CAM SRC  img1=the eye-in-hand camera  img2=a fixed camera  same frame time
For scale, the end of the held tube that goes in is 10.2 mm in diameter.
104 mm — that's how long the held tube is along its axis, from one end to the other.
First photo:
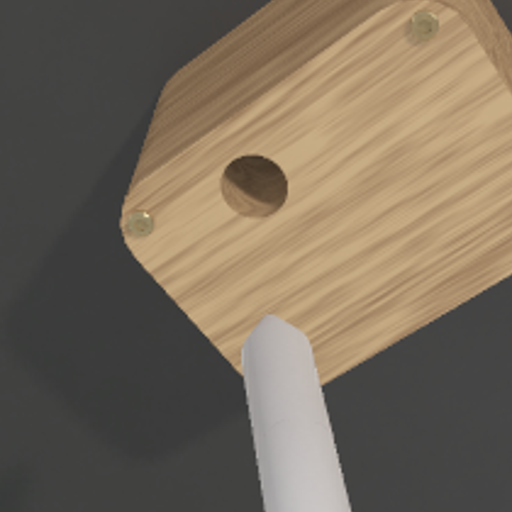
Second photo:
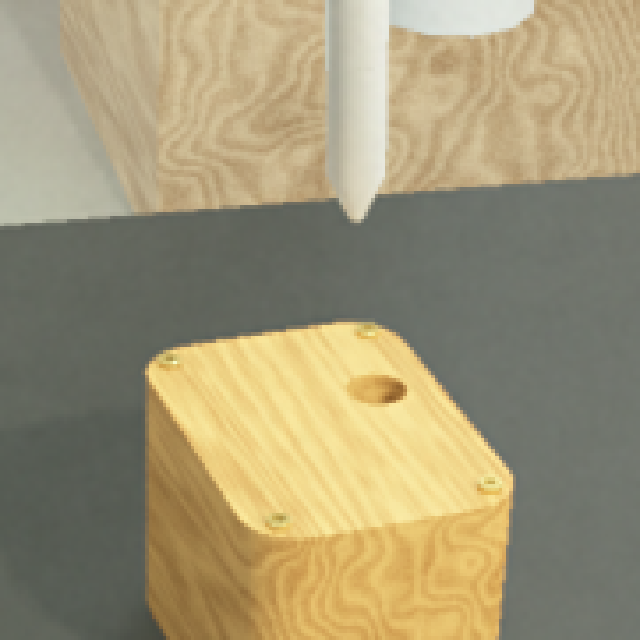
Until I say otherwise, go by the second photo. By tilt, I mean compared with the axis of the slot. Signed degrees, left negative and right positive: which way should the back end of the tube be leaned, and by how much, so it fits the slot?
+2°
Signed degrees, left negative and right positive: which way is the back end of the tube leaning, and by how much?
-2°
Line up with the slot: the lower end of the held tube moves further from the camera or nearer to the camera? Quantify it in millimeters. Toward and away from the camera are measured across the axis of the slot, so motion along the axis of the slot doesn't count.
3.5 mm further
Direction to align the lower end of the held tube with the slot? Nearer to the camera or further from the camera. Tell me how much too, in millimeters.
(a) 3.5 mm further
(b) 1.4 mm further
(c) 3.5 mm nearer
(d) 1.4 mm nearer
a
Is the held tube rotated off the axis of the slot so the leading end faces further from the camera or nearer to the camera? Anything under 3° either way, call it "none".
Further
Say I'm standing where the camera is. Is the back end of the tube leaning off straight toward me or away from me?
Toward
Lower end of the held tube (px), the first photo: [269, 321]
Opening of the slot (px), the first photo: [254, 187]
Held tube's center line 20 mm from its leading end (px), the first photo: [285, 397]
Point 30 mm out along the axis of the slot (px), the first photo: [240, 275]
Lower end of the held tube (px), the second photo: [355, 216]
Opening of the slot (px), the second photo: [376, 389]
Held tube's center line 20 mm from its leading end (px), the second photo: [356, 116]
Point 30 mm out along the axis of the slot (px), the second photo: [385, 238]
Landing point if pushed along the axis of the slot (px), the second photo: [346, 397]
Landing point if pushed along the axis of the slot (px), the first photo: [282, 212]
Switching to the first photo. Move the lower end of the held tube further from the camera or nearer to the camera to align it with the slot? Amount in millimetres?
3.7 mm nearer
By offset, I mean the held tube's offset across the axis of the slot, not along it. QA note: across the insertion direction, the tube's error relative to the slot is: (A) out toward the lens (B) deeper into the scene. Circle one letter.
B
